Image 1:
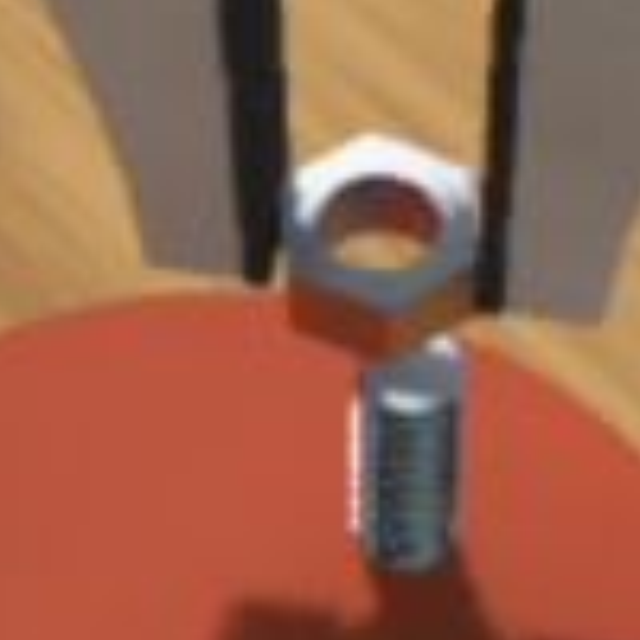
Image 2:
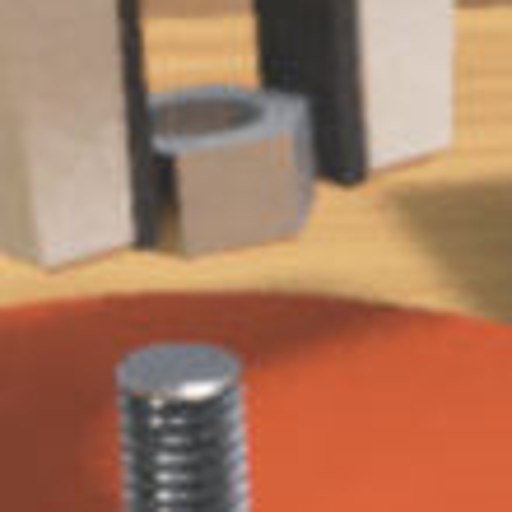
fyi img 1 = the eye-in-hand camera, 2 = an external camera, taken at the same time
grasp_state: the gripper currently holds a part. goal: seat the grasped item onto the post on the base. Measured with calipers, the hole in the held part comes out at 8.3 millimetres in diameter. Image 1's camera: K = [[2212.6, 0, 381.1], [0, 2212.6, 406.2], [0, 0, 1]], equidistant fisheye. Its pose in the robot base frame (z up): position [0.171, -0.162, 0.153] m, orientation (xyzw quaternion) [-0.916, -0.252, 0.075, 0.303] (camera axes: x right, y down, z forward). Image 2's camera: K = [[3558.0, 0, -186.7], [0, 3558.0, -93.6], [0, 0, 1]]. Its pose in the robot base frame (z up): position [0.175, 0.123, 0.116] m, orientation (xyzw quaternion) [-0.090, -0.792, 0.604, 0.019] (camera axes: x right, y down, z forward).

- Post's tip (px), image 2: (178,366)

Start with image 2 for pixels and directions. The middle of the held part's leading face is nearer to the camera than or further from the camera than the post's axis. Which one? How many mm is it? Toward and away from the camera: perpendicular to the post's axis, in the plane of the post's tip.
1 mm further
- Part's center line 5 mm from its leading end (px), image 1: (378,236)
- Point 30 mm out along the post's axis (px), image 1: (423,70)
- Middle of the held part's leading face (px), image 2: (205,222)
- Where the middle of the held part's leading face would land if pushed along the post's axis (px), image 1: (377,361)
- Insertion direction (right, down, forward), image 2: [0.08, 0.96, 0.27]
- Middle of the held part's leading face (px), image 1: (378,281)
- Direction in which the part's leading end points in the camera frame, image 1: [0.00, 0.55, 0.84]
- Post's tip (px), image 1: (411,367)
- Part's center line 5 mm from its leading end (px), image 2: (199,144)
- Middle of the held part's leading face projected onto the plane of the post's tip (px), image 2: (212,356)

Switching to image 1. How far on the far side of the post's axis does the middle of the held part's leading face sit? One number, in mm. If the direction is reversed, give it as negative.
0

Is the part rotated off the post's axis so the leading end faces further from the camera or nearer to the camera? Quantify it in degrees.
3 degrees further
